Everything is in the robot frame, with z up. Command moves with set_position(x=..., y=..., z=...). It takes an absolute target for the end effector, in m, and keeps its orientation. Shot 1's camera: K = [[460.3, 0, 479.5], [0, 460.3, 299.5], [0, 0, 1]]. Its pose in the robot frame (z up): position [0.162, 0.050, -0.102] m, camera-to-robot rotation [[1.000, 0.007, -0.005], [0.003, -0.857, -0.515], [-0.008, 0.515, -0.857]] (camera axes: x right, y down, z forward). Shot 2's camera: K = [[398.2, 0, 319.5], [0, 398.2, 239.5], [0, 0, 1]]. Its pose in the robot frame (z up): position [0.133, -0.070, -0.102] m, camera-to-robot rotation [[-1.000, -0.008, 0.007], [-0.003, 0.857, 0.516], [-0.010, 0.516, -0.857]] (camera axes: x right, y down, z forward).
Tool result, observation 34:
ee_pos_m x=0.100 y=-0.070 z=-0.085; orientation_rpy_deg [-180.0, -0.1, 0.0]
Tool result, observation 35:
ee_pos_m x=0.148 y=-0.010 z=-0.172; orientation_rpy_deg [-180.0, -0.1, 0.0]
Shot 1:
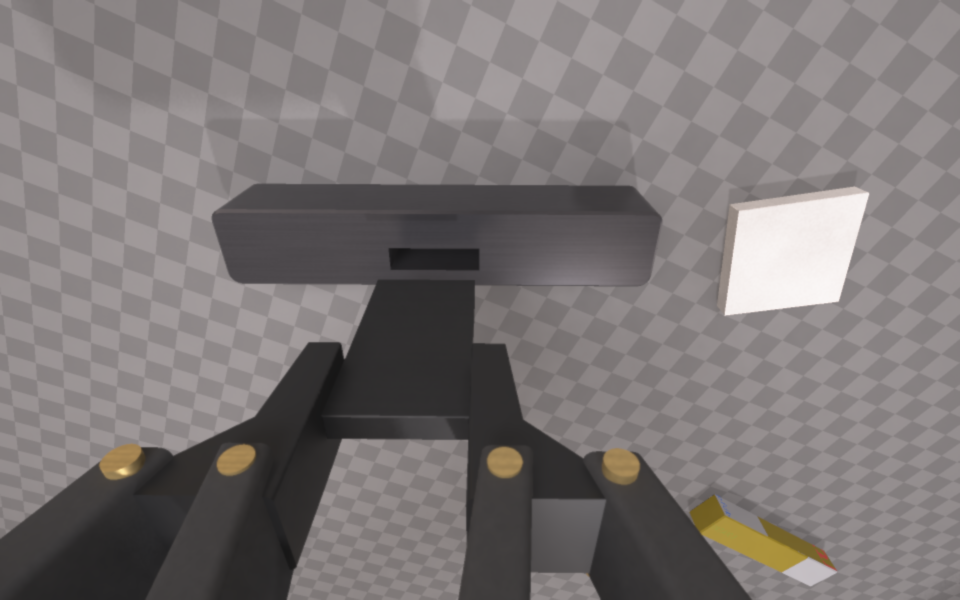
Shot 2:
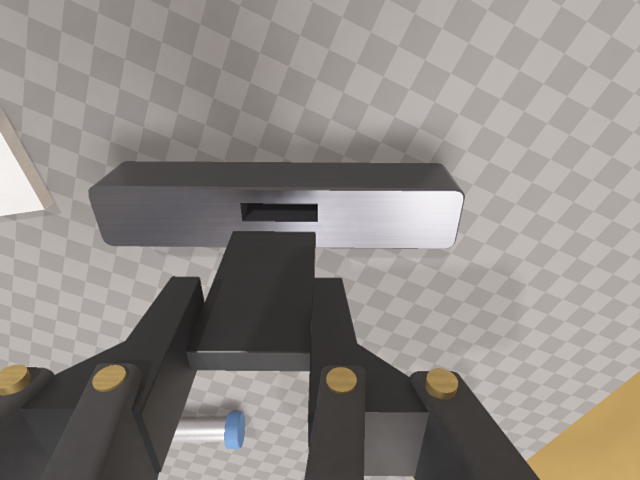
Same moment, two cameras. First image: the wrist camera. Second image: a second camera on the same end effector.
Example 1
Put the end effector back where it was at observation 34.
set_position(x=0.100, y=-0.070, z=-0.085)
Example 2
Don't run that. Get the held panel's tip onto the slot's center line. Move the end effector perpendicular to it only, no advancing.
set_position(x=0.148, y=-0.010, z=-0.172)
